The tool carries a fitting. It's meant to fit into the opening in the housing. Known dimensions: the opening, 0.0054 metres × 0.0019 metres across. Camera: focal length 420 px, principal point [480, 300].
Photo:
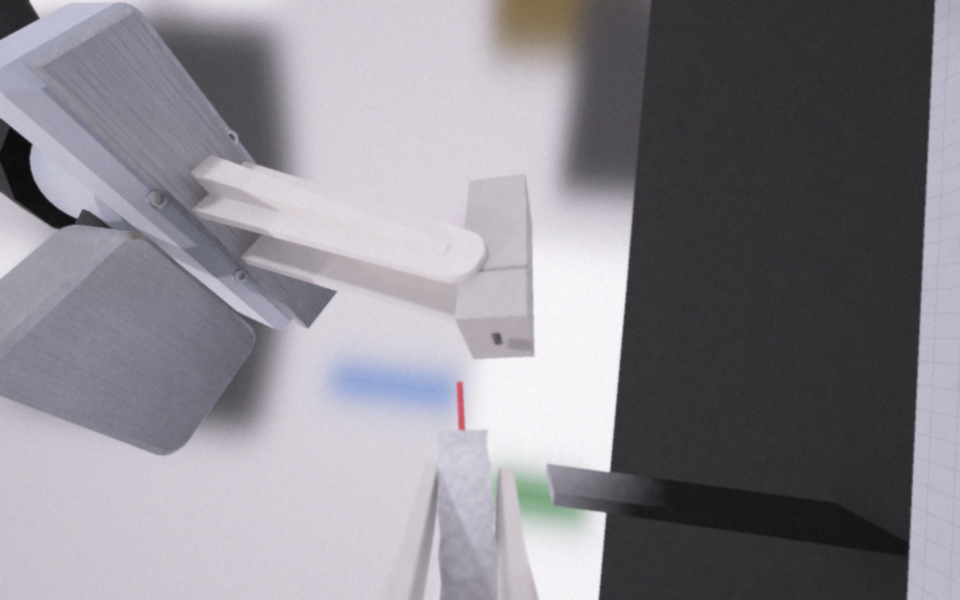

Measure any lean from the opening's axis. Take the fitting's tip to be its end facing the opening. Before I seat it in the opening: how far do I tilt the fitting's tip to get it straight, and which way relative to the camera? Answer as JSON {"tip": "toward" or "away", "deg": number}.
{"tip": "toward", "deg": 2}
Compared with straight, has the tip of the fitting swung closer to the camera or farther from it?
farther
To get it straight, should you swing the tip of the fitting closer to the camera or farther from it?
closer
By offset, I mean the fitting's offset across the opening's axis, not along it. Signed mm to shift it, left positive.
-7.0 mm
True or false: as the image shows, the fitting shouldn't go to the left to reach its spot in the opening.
True
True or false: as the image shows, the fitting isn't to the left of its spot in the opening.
False
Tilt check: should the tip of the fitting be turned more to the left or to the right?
right
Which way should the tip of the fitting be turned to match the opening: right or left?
Right
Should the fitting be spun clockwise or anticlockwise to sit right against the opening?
anticlockwise
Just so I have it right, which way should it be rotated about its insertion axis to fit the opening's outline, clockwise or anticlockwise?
Anticlockwise
